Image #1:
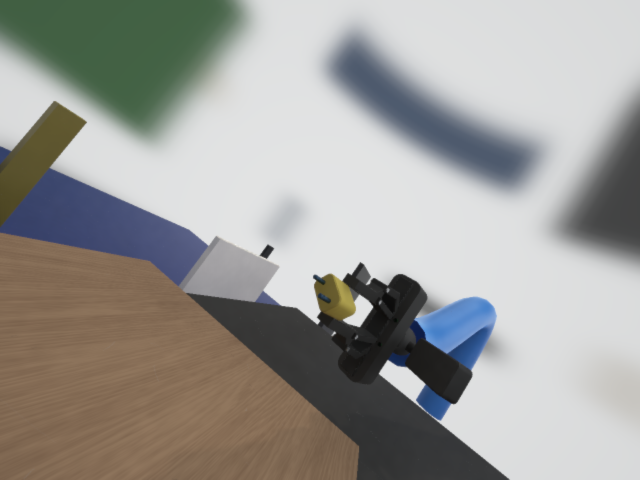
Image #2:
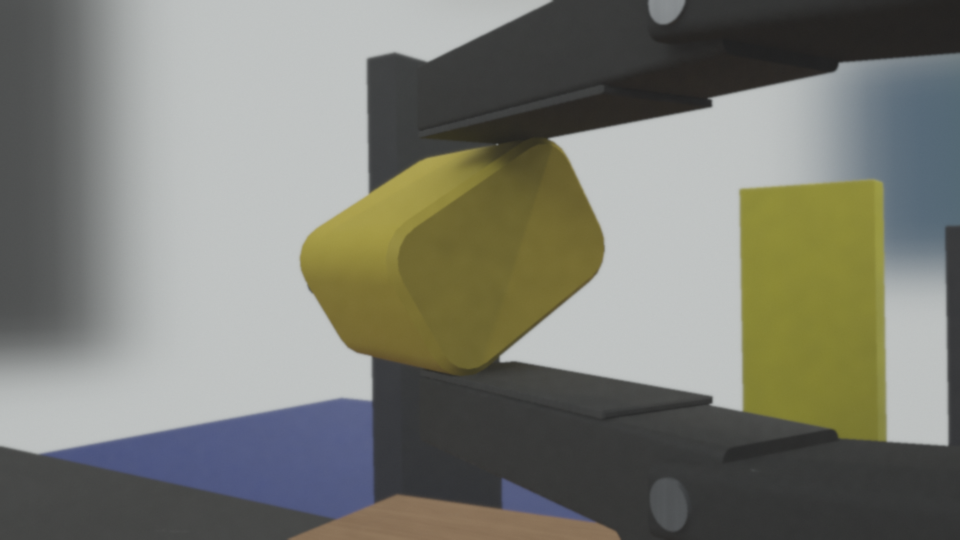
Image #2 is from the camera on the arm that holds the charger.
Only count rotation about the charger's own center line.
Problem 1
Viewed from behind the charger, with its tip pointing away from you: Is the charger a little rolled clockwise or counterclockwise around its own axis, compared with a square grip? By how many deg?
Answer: 32 degrees counterclockwise
